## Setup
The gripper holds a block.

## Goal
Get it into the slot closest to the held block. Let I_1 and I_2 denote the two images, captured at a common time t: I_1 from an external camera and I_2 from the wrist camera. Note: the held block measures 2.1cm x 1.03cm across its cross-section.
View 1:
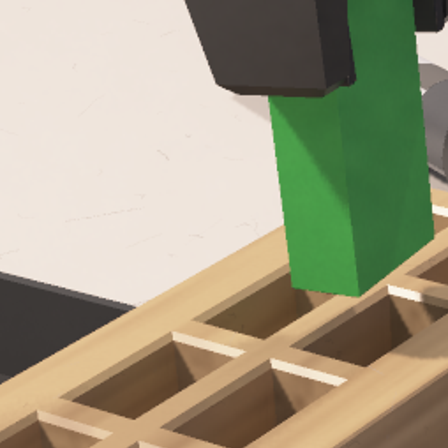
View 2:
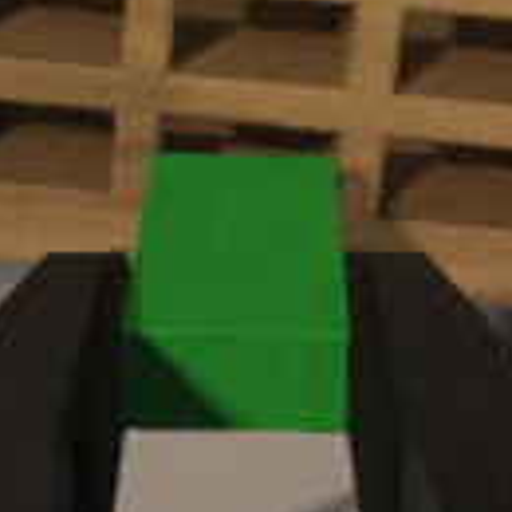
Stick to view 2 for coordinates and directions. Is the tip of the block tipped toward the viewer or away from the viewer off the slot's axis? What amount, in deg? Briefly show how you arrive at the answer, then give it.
Tip at (242, 194)
30 mm back along its center line: (237, 317)
If it were straight, that would be at (240, 332)
The difference has a component of 14.2 px toward the viewer
At about 8.73 px/mm, that's 14.2 / 8.73 = 1.6 mm
Its rear end leans asin(1.6 / 30) = 3° that way, so its tip points away from the viewer
Answer: Away, 3°
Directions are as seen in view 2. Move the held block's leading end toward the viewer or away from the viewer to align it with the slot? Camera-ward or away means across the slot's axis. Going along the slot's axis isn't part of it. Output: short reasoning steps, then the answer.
View 2: tip at (242, 194), slot at (247, 168)
View 1: tip at (365, 263), slot at (376, 324)
Let g be the gap along the axis, d the offset away from view 2's camera, and s the offset to the right in view 2
s ≈ -0.6 mm
In view 2 it looks 3.1 mm out along the axis: 0.44 g + 0.9 d = 3.1
In view 1 it looks 8.3 mm out along the axis: 0.91 g - 0.22 d + 0.36 s = 8.3
Solving: g = 9.1 mm, d = -1.0 mm
Answer: Away
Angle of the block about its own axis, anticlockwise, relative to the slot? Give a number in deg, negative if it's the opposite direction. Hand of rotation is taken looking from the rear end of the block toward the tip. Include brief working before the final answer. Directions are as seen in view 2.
Across its tip, its midline runs from (153, 194) to (331, 195)
Matched to the slot, that would run from (153, 186) to (331, 203)
So it's rolled about 6° anticlockwise
Answer: 6
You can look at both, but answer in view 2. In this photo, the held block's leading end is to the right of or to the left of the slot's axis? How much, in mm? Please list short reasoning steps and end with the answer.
Tip at (242, 194), slot at (247, 168)
Gap along the axis ≈ 9.1 mm
Pushed straight in, it lands at (243, 161)
Its miss has a component of 4.9 px to the left
Scale that way ≈ 8.11 px/mm
Offset = 4.9 / 8.11 = 0.6 mm
Answer: Left, 0.6 mm
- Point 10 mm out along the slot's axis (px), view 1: (373, 257)
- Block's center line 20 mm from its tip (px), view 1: (349, 122)
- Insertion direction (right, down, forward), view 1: [0.01, 0.85, 0.53]
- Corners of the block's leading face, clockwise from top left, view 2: (152, 153), (332, 154), (331, 235), (154, 234)
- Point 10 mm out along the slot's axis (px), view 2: (247, 205)
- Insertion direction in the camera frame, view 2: [0.01, -0.34, 0.94]
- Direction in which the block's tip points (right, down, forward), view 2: [0.02, -0.29, 0.96]
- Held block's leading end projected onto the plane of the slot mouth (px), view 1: (368, 325)
